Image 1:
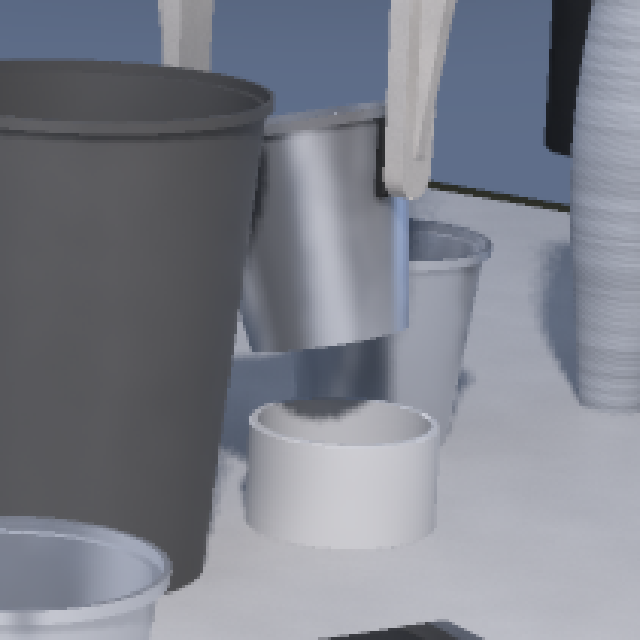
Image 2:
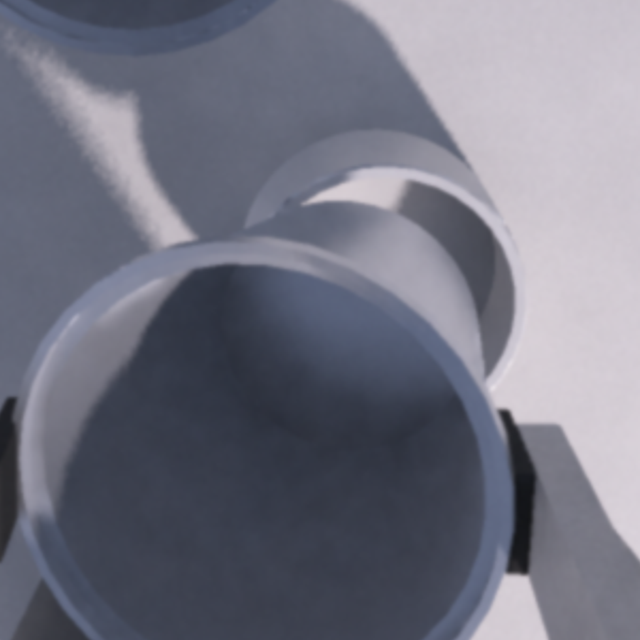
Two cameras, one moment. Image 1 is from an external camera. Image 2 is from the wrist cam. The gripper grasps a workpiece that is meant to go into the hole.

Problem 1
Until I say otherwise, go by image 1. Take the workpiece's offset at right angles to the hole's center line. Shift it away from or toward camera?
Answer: Toward
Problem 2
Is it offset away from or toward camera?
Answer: Away
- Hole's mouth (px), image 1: (344, 421)
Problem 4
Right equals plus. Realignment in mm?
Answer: 3.5 mm
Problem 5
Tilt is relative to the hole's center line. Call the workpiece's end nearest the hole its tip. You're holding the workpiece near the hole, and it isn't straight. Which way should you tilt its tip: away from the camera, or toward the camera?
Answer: away
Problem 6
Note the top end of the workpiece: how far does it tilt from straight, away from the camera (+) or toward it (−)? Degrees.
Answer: 7°
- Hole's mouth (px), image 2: (382, 305)
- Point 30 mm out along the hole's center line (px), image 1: (351, 268)
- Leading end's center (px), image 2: (344, 329)
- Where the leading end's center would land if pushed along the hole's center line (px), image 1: (326, 413)
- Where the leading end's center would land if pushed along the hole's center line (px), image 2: (338, 288)
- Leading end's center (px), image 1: (330, 337)
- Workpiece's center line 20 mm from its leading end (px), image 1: (314, 234)
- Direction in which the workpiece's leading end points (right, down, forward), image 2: [0.23, -0.23, 0.94]
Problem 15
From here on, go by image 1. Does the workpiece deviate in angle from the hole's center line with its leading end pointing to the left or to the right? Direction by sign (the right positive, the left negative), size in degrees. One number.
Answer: 11
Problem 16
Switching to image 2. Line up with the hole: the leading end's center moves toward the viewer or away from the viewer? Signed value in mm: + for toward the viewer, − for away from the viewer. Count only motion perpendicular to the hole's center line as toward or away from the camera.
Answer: -3.3
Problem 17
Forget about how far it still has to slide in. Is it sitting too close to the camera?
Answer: Yes
